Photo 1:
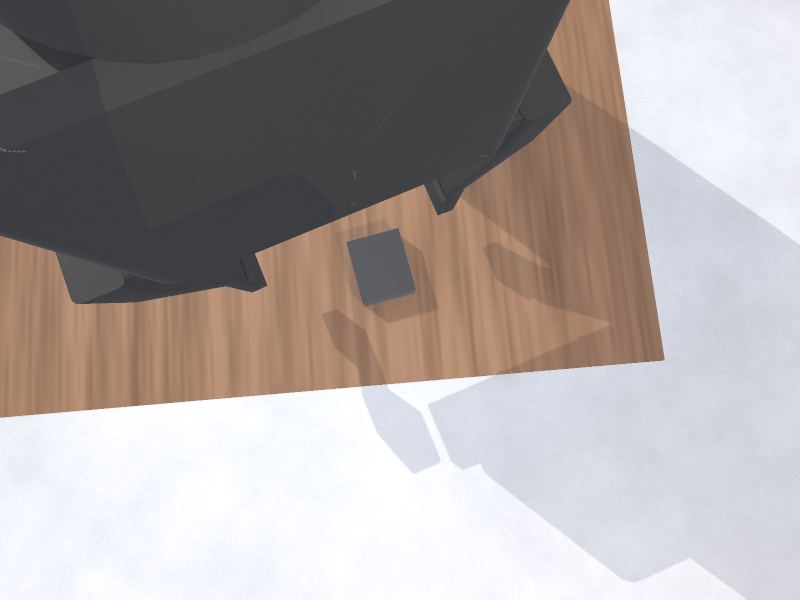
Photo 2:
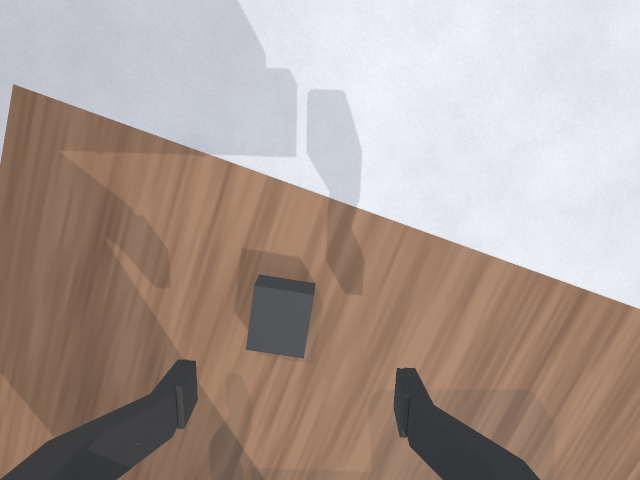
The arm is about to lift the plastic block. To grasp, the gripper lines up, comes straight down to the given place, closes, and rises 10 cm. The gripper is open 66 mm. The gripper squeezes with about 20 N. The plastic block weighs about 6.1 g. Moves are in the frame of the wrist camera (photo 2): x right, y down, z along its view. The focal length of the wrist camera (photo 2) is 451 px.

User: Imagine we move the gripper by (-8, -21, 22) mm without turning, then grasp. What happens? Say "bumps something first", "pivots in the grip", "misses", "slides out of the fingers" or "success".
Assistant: success

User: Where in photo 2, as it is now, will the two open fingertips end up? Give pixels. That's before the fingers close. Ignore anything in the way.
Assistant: (191, 308) and (363, 314)

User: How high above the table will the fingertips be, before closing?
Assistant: 5 mm
